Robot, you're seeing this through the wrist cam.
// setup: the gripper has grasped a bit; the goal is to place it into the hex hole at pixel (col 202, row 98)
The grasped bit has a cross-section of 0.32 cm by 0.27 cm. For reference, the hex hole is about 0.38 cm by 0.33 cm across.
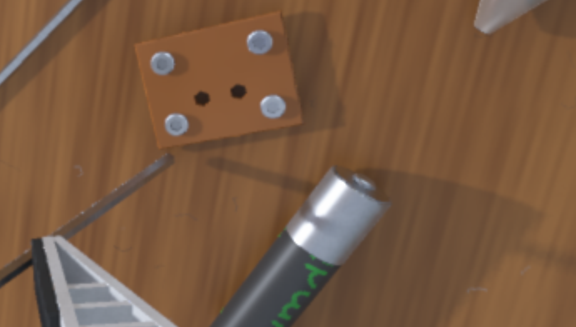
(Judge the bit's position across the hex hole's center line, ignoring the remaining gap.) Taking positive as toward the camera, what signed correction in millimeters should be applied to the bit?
+16 mm
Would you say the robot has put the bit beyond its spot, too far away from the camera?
Yes
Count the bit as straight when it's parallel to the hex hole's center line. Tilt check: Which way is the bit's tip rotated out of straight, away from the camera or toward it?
The tip is rotated 13.1° toward the camera.
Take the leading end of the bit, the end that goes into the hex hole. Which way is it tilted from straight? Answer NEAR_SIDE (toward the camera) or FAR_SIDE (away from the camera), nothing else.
NEAR_SIDE
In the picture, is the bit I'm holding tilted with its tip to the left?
No
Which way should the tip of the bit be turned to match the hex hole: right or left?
Left
